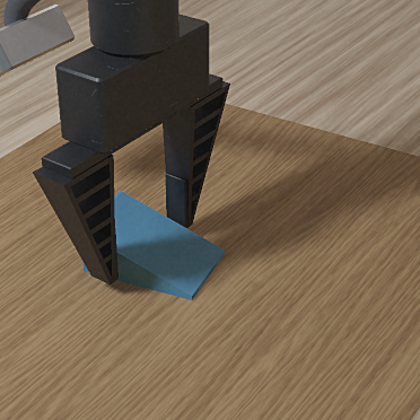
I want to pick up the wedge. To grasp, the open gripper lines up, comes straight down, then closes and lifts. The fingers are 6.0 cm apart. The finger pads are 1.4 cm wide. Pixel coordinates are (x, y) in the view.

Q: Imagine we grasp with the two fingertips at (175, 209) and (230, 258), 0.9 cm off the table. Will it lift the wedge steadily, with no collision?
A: No.
